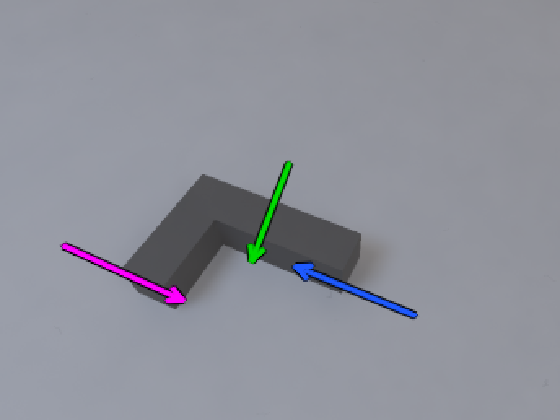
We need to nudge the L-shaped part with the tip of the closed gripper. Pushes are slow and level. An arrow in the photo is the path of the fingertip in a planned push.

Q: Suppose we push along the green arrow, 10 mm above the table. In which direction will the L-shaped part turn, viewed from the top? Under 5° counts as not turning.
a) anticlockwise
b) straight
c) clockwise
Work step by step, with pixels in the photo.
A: The push goes from (288, 164) to (252, 260).
In the photo, it goes mostly down.
The center of mass is at (241, 238).
The push's line passes right of the center of mass.
Pushing down, right of the center of mass, turns it clockwise.
Answer: c
